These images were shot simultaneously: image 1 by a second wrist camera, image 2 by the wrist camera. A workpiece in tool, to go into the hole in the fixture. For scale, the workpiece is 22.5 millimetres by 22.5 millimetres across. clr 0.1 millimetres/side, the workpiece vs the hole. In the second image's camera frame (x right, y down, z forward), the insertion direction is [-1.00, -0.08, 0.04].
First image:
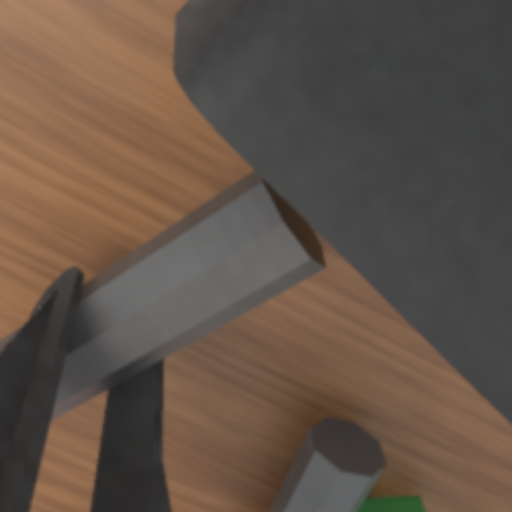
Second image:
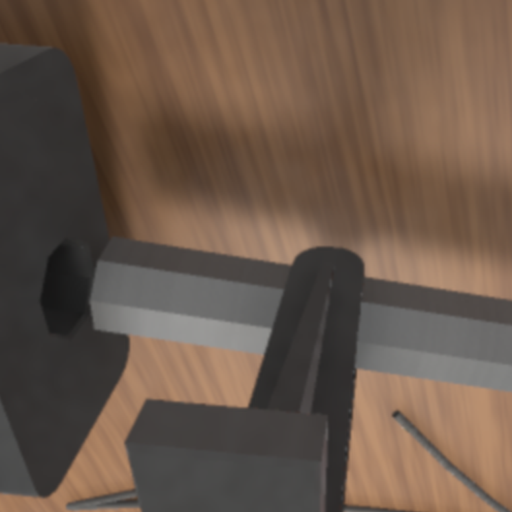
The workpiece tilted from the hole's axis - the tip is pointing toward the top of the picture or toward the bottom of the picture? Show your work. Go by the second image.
Tip at x=110, y=283
50 mm back along its center line: x=311, y=314
If it were straight, that would be at x=312, y=300
The difference has a component of 14.3 px toward the bottom of the picture
At about 4.07 px/mm, that's 14.3 / 4.07 = 3.5 mm
Its tail end leans asin(3.5 / 50) = 4° that way, so its tip points toward the top of the picture
=> up
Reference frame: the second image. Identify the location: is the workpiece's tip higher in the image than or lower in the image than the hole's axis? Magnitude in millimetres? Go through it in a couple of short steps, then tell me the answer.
Tip at x=110, y=283, hole at x=70, y=288
Gap along the axis ≈ 8.7 mm
Pushed straight in, it lands at x=75, y=280
Its miss has a component of 7.7 px toward the top of the picture
Scale that way ≈ 4.1 px/mm
Offset = 7.7 / 4.1 = 1.9 mm
=> higher, 1.9 mm
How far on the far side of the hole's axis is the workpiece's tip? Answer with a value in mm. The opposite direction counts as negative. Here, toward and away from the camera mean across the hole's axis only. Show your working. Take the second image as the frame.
The second image: tip at x=110, y=283, hole at x=70, y=288
The first image: tip at x=293, y=216, hole at x=332, y=194
Let g be the gap along the axis, d the offset away from the second image's camera, and s the offset downward in the second image
s ≈ -1.9 mm
In the second image it looks 8.7 mm out along the axis: 0.89 g + 0.45 d = 8.7
In the first image it looks -1.2 mm across the axis (down is positive): -0.9 d - 0.43 s = -1.2
Solving: g = 8.6 mm, d = 2.2 mm
=> 2.2
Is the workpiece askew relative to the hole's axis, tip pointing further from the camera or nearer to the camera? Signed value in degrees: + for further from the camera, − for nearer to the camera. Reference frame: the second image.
-6
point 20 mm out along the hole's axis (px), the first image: x=251, y=257
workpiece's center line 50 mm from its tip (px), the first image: x=108, y=330
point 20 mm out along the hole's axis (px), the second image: x=151, y=294
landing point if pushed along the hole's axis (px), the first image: x=329, y=188
